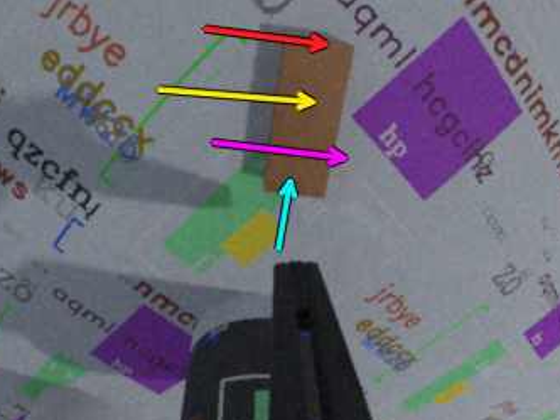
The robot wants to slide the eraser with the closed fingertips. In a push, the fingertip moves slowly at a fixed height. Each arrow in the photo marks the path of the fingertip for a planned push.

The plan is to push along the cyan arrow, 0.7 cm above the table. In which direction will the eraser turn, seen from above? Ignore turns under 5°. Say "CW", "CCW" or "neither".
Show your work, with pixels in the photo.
The push goes from [278, 248] to [290, 181].
In the photo, it goes mostly up.
The center of mass is at [305, 116].
The push's line passes through the center of mass.
Pushing up, through the center of mass, slides it with almost no turn.
Answer: neither
